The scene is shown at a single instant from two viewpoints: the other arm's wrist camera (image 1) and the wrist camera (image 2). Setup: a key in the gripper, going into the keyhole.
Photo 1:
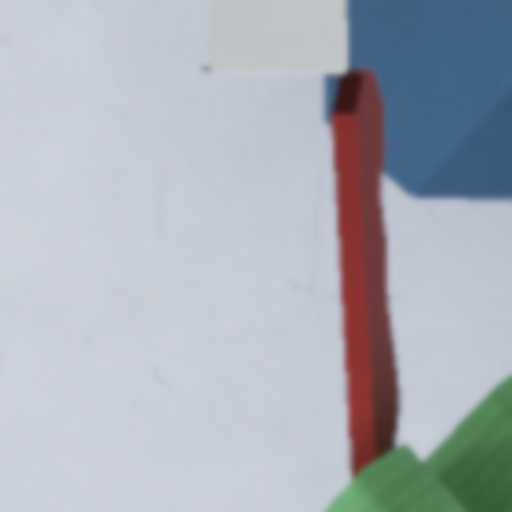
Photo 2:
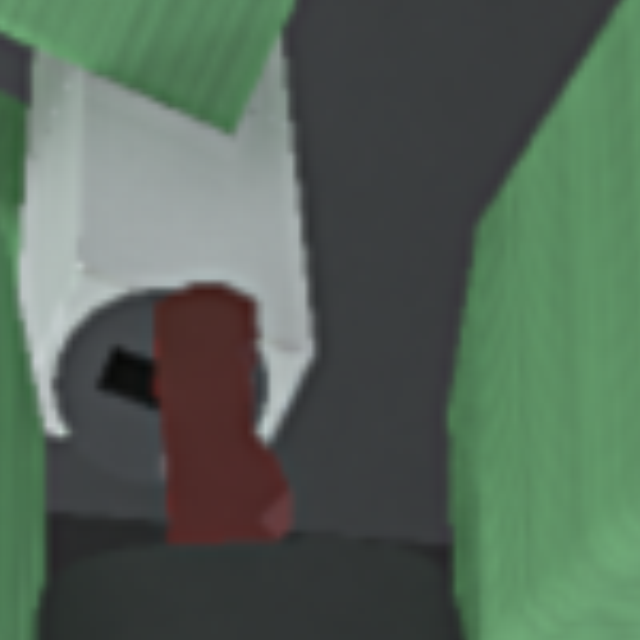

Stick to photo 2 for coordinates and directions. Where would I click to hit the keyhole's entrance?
(160, 387)
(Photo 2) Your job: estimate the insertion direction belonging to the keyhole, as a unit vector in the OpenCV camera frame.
[-0.01, -0.55, 0.84]
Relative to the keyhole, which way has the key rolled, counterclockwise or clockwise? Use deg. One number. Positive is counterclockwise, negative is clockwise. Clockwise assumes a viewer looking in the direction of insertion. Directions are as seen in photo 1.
25
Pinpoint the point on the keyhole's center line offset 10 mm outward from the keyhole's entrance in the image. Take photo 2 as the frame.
(162, 472)
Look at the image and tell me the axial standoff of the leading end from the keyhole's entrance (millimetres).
0.2 mm
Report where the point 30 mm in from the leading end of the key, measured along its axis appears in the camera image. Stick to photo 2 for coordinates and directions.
(236, 552)
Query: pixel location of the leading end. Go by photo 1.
(356, 70)
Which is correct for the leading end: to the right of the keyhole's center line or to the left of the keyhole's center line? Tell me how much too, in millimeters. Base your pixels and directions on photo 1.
Right, 6.0 mm
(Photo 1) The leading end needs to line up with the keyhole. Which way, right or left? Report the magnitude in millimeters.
Left, 6.0 mm
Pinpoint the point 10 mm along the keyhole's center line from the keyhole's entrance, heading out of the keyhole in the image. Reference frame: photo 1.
(279, 200)
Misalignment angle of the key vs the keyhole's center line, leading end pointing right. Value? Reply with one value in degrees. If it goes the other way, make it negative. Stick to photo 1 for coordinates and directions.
-3
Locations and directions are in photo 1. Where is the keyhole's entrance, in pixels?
(278, 67)
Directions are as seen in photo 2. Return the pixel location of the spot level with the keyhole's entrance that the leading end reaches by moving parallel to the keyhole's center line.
(206, 297)
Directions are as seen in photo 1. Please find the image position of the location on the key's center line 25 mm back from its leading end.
(374, 401)
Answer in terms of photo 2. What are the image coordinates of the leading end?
(206, 299)
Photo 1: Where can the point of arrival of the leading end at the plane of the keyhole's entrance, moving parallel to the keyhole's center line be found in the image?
(356, 67)
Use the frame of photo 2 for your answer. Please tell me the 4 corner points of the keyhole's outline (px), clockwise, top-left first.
(113, 344), (227, 387), (207, 430), (93, 387)
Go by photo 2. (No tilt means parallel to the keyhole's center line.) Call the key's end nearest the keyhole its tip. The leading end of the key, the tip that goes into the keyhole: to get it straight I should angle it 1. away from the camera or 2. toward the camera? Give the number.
2
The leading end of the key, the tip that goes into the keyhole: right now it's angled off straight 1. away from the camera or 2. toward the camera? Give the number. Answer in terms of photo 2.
1
